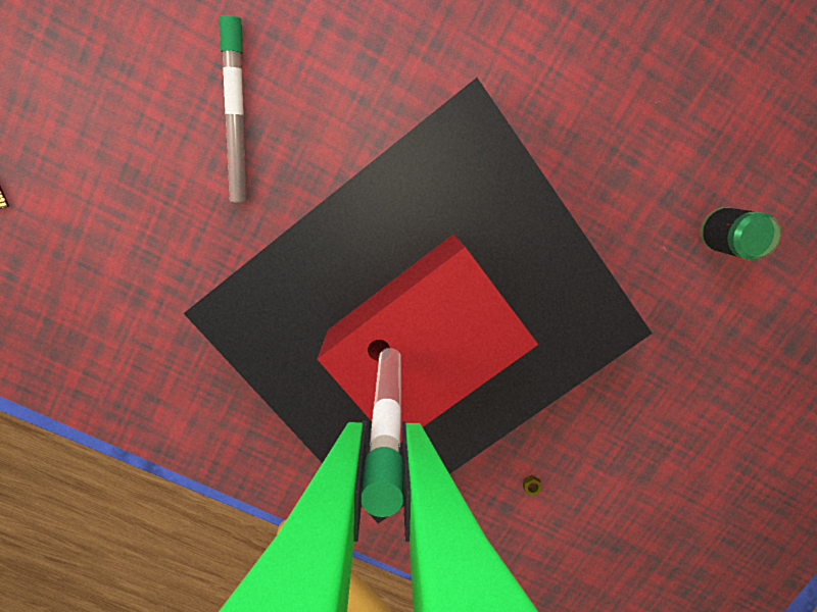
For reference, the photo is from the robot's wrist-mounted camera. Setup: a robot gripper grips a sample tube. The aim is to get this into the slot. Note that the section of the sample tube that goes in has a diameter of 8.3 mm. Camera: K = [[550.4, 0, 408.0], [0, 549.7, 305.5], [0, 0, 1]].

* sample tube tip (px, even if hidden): [390, 357]
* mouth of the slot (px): [379, 350]
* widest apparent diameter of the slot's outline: 23 px
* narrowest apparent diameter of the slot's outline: 21 px
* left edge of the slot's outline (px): [367, 350]
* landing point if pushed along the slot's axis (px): [390, 350]
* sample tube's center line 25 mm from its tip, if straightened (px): [390, 382]
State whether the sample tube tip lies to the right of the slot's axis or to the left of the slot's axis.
right
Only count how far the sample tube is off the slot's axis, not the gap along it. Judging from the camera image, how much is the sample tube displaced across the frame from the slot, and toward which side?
4.4 mm toward the right
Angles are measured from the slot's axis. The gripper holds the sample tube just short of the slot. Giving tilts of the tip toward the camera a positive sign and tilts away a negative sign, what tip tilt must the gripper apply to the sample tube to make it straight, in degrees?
-3°
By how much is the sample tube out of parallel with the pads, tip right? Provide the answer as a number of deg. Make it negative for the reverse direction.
1
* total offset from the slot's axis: 4.4 mm
